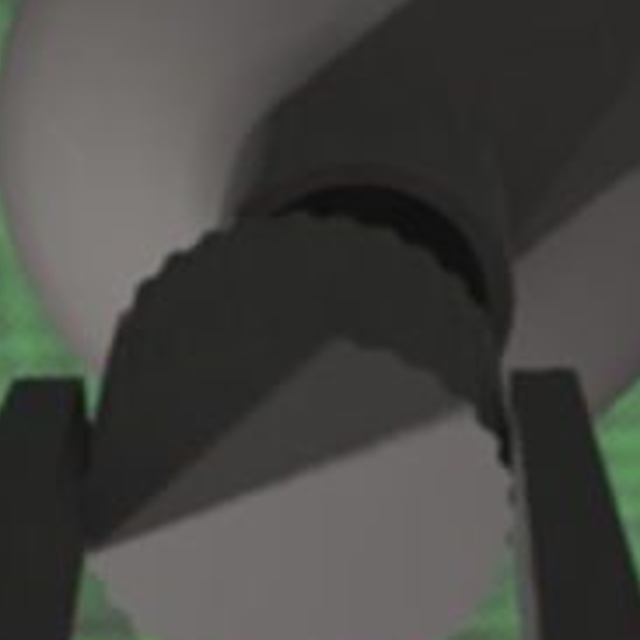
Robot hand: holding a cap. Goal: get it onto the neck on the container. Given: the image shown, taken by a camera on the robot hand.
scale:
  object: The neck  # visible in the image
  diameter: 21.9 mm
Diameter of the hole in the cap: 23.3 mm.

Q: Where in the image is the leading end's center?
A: [305, 390]

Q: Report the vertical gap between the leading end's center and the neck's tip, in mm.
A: 8 mm

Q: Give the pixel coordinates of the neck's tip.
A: [360, 304]

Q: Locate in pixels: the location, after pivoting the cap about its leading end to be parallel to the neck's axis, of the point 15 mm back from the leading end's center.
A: [295, 492]

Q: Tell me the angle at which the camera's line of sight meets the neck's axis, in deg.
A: 22°

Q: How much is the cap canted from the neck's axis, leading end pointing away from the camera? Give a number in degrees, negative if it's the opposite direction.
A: -7

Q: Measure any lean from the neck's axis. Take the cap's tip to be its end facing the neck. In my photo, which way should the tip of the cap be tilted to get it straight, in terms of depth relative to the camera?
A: Away from the camera

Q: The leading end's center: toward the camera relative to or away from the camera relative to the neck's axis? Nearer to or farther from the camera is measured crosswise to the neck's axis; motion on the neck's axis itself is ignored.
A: away

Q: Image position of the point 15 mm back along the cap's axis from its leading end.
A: [298, 518]

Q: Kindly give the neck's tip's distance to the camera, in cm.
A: 15.1 cm

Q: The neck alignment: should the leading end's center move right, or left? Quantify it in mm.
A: right, 3 mm

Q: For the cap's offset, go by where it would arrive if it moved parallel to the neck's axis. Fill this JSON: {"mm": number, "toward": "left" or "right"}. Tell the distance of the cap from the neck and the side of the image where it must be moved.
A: {"mm": 3, "toward": "right"}

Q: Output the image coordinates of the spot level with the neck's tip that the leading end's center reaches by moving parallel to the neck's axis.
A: [310, 343]

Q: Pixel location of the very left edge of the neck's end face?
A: [210, 292]
